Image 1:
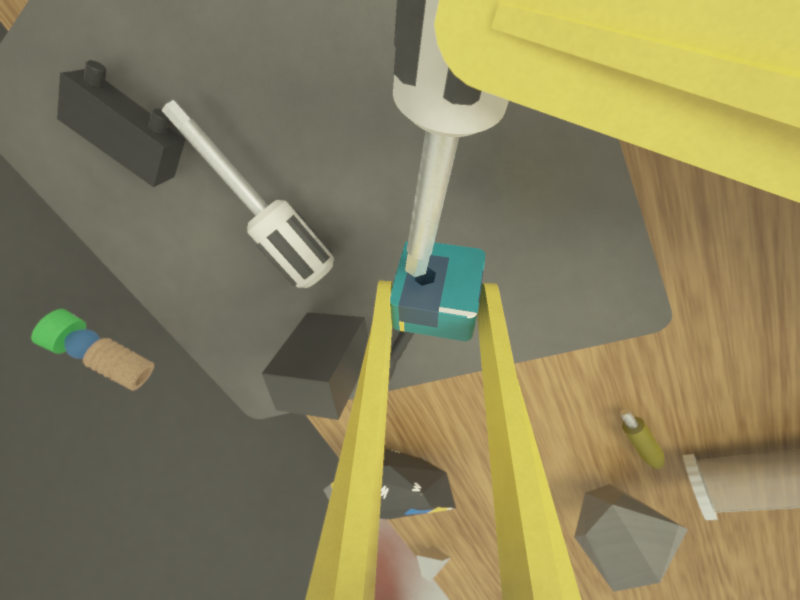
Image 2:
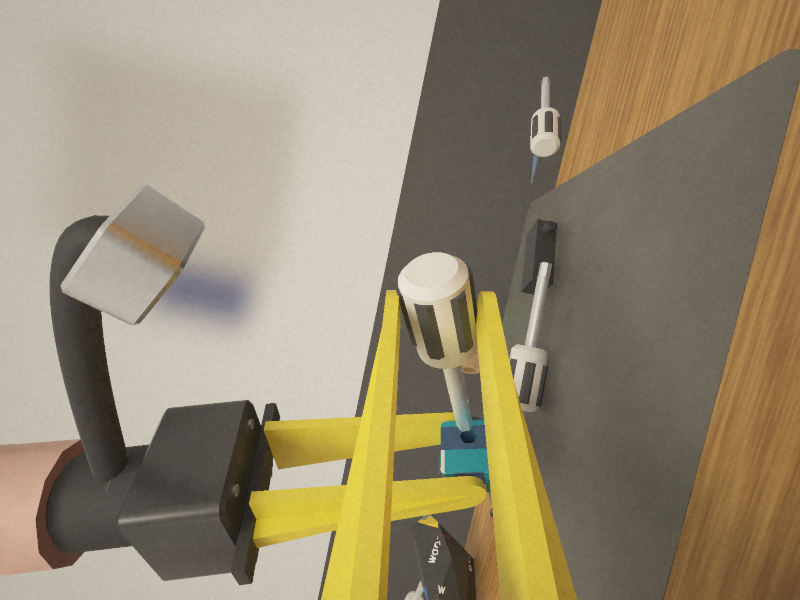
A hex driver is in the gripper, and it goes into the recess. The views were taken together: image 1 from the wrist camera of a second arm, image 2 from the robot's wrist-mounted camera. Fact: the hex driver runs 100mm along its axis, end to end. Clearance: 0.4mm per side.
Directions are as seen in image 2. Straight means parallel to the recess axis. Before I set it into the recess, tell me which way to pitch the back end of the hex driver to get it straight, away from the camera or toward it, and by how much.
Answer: Away from the camera by 8°

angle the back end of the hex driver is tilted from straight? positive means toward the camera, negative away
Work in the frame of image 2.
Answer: +8°

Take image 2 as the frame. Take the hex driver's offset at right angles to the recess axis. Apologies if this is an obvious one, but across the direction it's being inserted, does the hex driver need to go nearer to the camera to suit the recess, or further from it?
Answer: nearer

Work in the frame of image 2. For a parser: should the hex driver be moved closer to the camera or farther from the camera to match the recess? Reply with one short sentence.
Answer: It should be moved closer to the camera.

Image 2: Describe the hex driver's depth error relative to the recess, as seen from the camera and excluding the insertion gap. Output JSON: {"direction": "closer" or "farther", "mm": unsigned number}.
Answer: {"direction": "farther", "mm": 2.8}

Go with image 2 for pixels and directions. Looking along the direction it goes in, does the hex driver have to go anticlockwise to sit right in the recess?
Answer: No

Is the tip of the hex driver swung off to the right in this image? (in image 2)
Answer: Yes.

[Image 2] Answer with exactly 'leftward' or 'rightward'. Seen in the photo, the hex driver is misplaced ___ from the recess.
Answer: leftward

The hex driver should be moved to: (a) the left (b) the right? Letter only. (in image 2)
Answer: b
